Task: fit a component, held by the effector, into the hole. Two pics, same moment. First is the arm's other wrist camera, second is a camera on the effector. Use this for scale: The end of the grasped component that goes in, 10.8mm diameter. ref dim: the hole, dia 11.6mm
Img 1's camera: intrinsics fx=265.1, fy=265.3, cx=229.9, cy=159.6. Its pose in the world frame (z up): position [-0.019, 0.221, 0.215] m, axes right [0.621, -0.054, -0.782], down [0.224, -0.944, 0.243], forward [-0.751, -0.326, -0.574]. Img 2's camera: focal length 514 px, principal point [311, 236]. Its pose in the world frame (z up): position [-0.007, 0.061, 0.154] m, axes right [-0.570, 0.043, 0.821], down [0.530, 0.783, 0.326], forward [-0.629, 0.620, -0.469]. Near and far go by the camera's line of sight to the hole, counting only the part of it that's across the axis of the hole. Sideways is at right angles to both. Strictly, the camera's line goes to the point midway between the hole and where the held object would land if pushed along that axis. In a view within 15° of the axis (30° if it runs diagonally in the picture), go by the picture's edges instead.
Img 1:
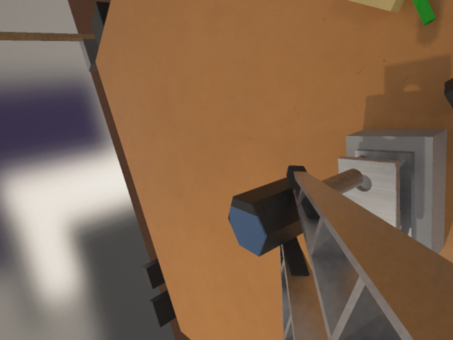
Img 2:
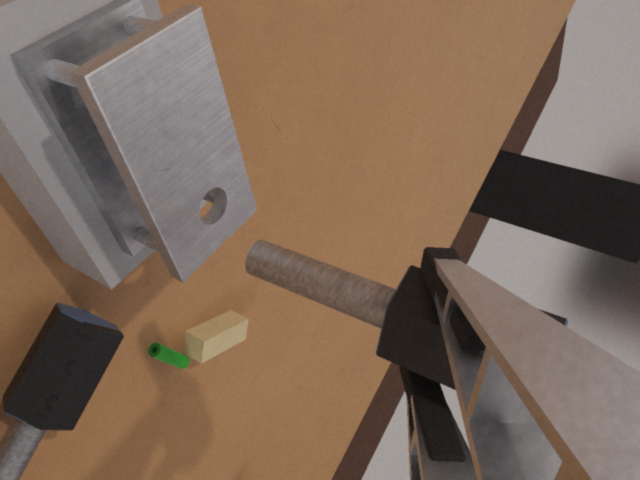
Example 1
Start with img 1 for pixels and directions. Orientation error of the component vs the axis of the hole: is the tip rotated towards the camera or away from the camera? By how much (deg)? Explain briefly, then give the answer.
If it were straight, the component would be seen about 33° from end-on
It's seen about 36° from end-on
Its tail end leans 36 - 33 = 3° away from the camera, so its tip points towards the camera
So: Towards, 3 degrees
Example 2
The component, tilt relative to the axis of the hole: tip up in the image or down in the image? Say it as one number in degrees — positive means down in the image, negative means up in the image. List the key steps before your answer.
Tip at [354, 177]
50 mm back along its center line: [295, 203]
If it were straight, that would be at [300, 207]
The difference has a component of 5.6 px up in the image
At about 2.17 px/mm, that's 5.6 / 2.17 = 2.6 mm
Its tail end leans asin(2.6 / 50) = 3° that way, so its tip points down in the image
So: 3
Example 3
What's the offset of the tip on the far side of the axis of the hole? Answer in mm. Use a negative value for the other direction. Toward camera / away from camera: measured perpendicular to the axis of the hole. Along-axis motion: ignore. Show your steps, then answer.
Img 1: tip at [354, 177], hole at [362, 182]
Img 2: tip at [256, 257], hole at [213, 206]
Let g be the gap along the axis, d the offset away from img 1's camera, and s the offset downward in img 1
s ≈ -5.1 mm
In img 1 it looks 1.8 mm out along the axis: 0.54 g + 0.84 d + 0.02 s = 1.8
In img 2 it looks 16.8 mm out along the axis: 0.77 g - 0.63 s = 16.8
Solving: g = 17.6 mm, d = -9.1 mm
So: -9.1
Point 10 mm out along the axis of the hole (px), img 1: [354, 187]
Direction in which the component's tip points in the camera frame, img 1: [0.82, -0.22, 0.53]
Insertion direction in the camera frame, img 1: [0.78, -0.24, 0.57]
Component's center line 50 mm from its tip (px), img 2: [419, 321]
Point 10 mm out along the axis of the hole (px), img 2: [239, 216]
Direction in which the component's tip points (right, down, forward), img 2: [-0.86, -0.30, 0.42]
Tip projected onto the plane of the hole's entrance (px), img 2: [212, 237]
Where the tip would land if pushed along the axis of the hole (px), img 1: [368, 169]
